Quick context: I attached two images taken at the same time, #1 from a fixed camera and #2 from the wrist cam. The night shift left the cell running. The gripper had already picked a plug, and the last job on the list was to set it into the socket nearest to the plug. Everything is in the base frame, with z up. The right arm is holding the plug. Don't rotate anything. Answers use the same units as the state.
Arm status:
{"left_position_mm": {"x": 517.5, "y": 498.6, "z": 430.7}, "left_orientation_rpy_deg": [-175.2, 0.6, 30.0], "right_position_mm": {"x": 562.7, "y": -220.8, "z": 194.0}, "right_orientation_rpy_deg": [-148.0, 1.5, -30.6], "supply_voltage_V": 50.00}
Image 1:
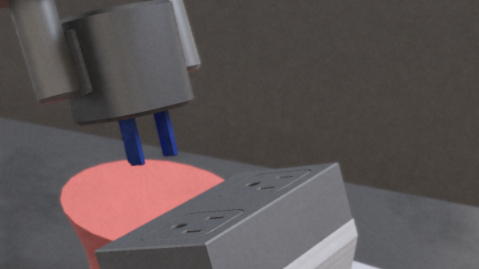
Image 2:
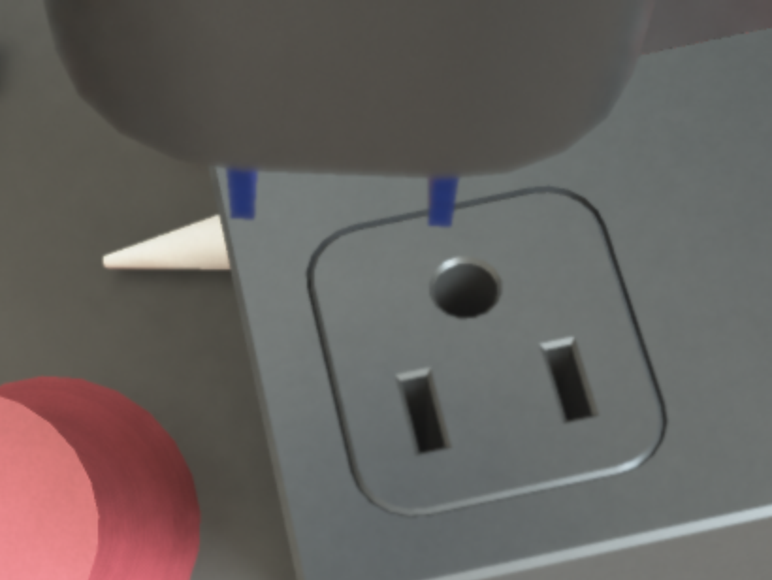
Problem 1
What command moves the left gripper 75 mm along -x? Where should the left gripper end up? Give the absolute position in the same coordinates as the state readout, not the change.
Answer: {"x": 442.5, "y": 498.6, "z": 430.7}
